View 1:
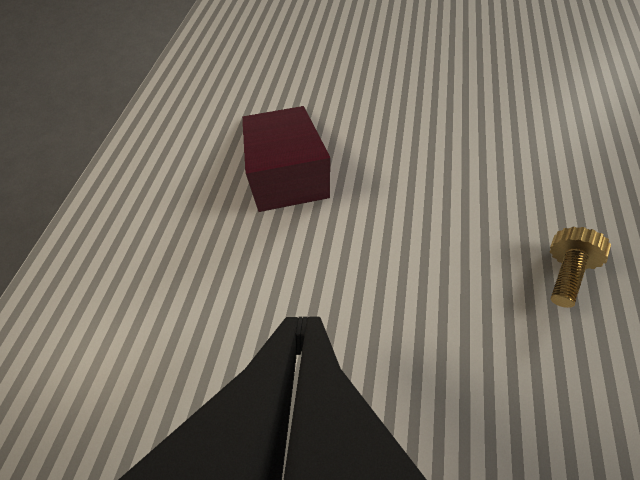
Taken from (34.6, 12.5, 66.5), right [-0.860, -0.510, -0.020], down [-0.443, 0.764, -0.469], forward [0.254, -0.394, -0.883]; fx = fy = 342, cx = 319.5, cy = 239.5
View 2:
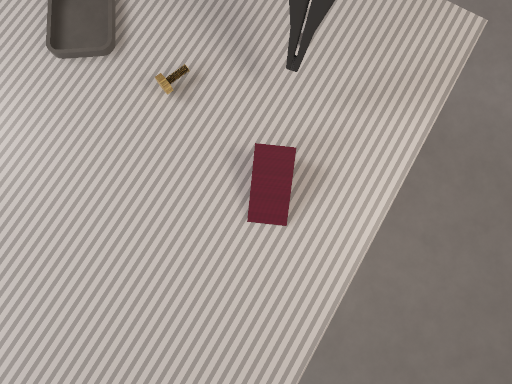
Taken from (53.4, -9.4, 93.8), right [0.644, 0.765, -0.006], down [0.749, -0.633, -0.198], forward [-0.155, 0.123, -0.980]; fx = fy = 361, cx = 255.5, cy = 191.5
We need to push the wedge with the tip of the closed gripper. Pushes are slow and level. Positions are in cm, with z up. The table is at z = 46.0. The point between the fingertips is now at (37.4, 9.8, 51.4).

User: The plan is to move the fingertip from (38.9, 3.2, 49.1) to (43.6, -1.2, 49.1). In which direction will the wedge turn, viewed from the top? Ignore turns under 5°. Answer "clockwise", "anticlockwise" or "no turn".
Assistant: anticlockwise
